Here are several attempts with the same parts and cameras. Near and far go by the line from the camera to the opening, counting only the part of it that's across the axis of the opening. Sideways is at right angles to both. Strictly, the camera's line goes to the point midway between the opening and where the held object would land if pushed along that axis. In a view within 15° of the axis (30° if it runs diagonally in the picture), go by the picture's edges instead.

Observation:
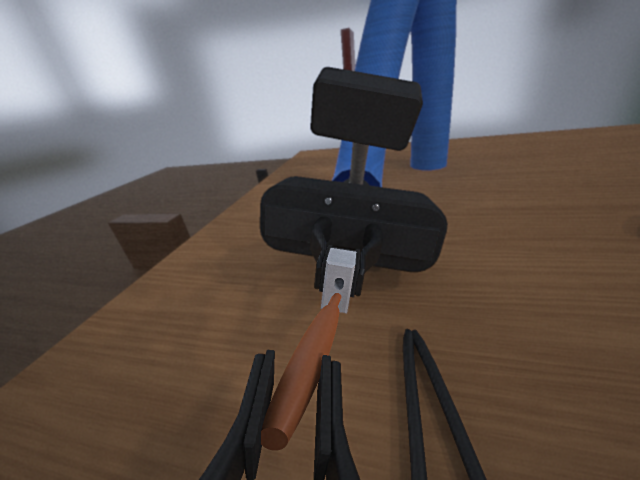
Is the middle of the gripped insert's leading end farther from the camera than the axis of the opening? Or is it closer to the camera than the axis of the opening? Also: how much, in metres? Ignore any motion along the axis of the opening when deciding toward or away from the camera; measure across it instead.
0.0012 m farther

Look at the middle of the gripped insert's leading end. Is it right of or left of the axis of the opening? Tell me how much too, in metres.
0.0001 m left

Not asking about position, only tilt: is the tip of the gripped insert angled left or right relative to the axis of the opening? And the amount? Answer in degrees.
9° right

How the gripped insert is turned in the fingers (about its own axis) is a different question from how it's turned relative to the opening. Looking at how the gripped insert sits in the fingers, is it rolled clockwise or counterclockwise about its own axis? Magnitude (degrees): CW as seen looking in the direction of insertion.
26° clockwise

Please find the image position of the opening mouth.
(339, 283)

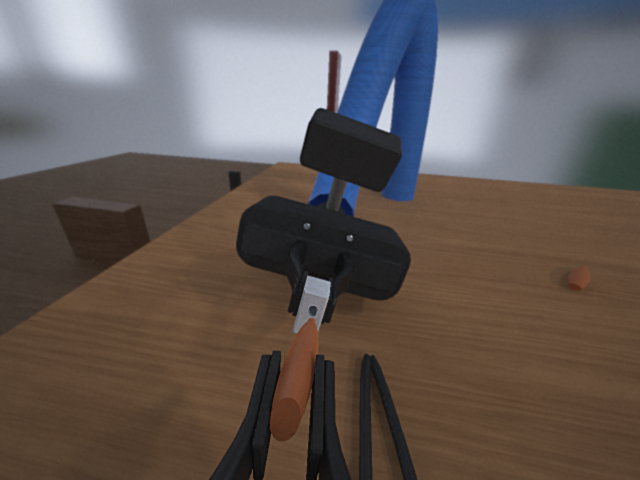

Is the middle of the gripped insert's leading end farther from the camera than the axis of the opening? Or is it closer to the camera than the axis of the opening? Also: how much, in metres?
0.0028 m closer

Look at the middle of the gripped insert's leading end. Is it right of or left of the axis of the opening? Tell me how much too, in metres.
0.0003 m right

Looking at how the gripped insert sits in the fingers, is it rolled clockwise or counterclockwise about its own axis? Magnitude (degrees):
10° clockwise

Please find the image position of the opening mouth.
(312, 311)

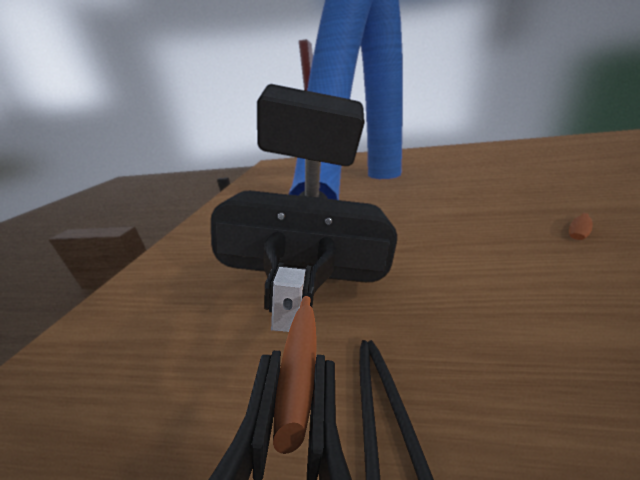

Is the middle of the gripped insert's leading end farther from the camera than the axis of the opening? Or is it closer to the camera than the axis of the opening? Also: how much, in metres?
0.0048 m closer

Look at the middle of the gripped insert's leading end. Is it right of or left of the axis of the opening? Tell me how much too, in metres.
0.0076 m right

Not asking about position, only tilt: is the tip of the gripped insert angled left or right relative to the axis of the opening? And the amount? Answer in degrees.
1° left

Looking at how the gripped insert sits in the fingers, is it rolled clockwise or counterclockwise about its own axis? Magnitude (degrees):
17° clockwise

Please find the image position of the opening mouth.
(287, 304)

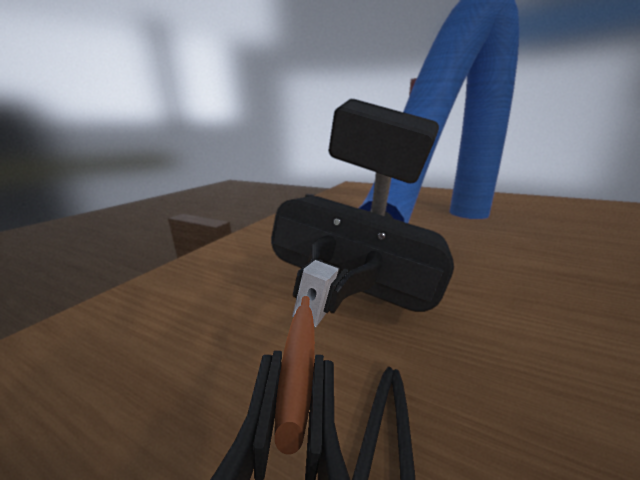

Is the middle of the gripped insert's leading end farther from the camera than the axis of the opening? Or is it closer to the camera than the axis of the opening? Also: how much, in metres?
0.0001 m closer

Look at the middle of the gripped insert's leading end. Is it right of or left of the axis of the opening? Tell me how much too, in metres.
0.0001 m right

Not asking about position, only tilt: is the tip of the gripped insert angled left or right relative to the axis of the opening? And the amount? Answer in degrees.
19° left

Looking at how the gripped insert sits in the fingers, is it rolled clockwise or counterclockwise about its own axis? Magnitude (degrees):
0°

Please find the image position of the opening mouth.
(311, 294)

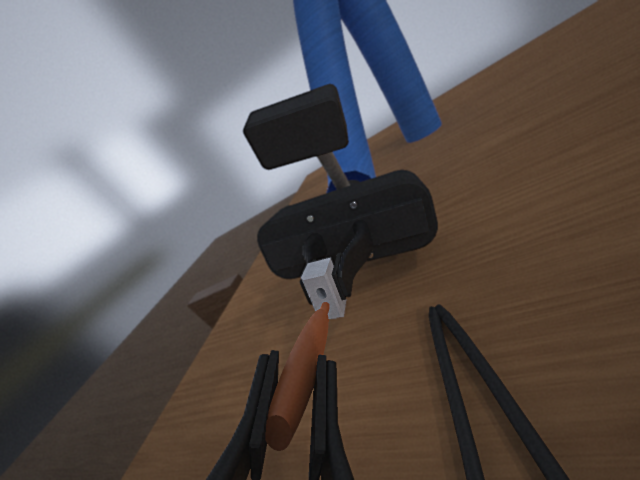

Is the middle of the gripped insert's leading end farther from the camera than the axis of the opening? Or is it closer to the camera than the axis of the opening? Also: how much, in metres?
0.0019 m closer

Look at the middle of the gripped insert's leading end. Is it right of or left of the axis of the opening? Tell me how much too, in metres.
0.0036 m right

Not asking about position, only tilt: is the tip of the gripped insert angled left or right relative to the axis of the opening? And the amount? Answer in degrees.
3° right

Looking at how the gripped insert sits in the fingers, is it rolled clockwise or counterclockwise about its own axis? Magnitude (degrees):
1° clockwise

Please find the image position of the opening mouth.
(321, 293)

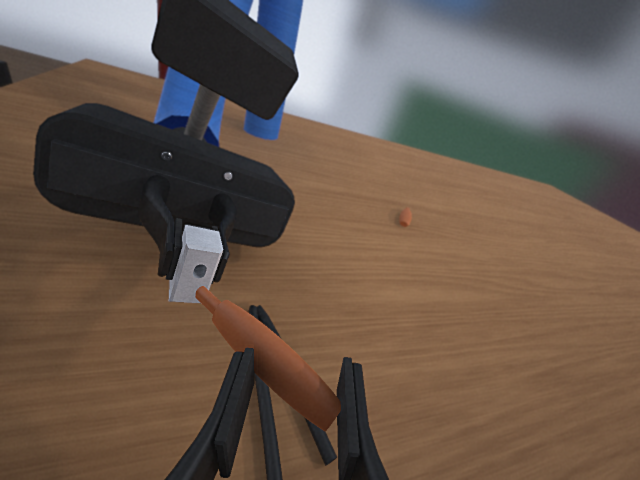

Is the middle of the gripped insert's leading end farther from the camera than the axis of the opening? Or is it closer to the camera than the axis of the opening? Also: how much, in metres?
0.0016 m farther

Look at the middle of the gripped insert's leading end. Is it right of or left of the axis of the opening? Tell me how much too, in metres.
0.0006 m left

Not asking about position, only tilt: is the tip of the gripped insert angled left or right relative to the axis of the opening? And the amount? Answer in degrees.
32° left

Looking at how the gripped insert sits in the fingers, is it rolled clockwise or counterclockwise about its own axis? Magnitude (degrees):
25° clockwise

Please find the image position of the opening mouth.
(199, 271)

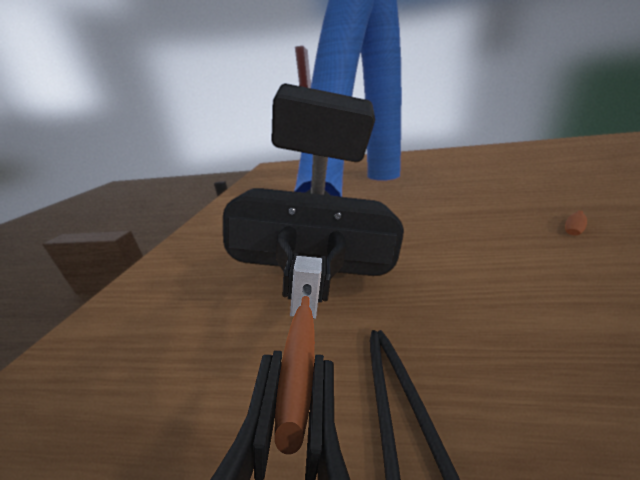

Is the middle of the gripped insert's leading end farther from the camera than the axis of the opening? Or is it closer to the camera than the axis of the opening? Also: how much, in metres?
0.0000 m

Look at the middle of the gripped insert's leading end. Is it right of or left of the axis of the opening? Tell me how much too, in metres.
0.0000 m

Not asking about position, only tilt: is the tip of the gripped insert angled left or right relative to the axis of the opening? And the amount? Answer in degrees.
0°

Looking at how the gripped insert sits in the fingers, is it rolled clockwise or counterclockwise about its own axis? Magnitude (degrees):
0°

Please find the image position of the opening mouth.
(306, 290)

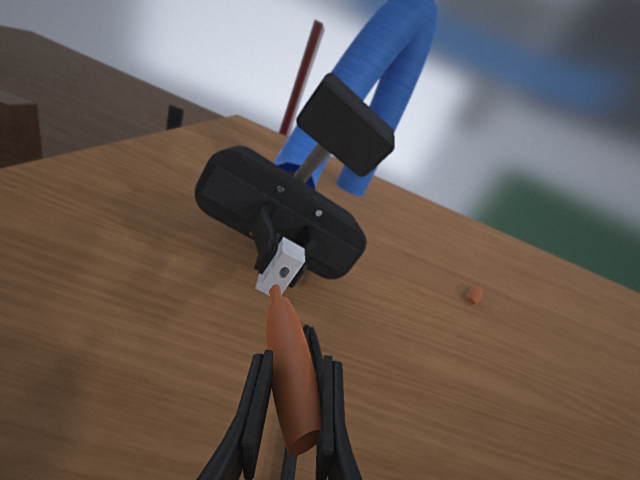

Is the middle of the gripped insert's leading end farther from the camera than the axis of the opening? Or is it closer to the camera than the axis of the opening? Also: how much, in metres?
0.0023 m closer

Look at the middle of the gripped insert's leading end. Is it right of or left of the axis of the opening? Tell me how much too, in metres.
0.0035 m left

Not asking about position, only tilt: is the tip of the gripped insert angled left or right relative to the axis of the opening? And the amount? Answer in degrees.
12° left

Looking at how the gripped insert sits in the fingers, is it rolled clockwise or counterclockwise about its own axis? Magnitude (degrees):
32° clockwise

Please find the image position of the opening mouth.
(283, 272)
